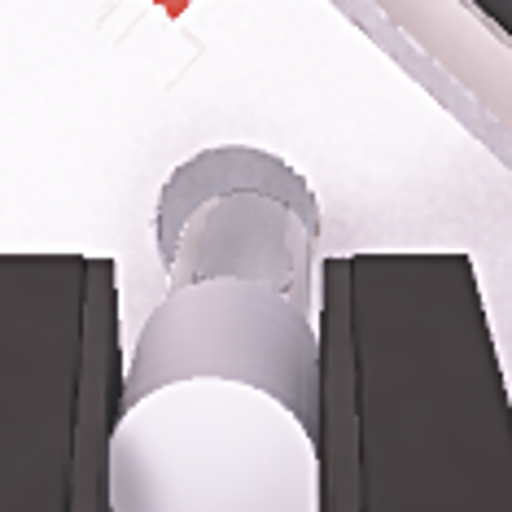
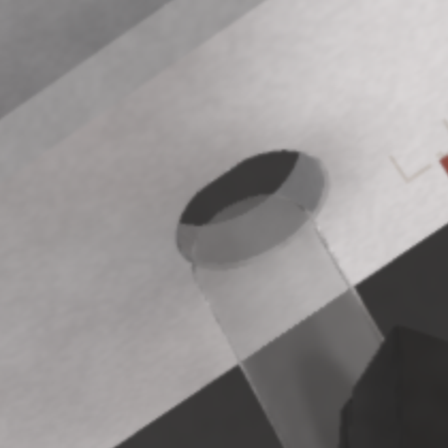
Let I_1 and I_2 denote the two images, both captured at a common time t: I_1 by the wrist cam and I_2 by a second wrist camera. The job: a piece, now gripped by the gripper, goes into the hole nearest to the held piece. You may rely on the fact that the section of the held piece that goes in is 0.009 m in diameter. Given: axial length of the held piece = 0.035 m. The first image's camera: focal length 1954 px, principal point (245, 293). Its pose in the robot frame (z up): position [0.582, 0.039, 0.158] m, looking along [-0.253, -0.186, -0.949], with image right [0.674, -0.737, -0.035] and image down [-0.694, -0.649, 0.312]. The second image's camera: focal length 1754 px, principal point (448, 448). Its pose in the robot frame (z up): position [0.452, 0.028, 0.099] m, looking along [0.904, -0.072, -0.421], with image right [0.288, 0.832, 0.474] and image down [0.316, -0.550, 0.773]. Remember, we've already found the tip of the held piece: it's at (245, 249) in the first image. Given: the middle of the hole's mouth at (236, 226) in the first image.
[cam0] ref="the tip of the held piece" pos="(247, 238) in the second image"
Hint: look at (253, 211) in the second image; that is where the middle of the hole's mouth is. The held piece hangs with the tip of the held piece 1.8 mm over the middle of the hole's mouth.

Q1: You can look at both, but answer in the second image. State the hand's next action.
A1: Swing the piece's back end 2° further from the camera, pivoting on its tip. Shift the piece 1 mm to the right. Then guide it straight in.

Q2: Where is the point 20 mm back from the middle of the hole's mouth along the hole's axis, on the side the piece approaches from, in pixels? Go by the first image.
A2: (223, 322)

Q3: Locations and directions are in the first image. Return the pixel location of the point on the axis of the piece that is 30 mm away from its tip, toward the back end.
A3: (217, 434)

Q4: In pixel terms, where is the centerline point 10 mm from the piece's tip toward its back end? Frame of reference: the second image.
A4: (309, 347)

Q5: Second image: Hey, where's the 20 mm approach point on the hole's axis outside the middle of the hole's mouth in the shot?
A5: (389, 437)

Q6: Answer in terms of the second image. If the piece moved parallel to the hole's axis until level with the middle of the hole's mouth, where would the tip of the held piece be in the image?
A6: (236, 219)

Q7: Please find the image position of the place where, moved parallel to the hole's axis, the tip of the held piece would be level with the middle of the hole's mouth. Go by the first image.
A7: (246, 242)

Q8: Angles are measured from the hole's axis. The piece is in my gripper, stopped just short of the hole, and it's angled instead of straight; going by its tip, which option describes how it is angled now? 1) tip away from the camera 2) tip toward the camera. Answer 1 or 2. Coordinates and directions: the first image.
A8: 2

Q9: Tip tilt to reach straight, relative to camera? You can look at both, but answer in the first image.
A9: 2° away from the camera.

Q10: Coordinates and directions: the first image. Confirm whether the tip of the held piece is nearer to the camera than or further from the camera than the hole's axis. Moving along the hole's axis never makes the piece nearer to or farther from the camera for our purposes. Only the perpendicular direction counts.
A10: further
